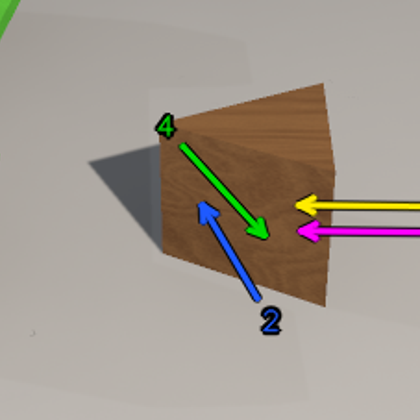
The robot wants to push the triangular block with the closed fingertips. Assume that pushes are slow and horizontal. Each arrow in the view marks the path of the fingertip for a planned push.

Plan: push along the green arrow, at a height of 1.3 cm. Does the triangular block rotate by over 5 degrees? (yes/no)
yes
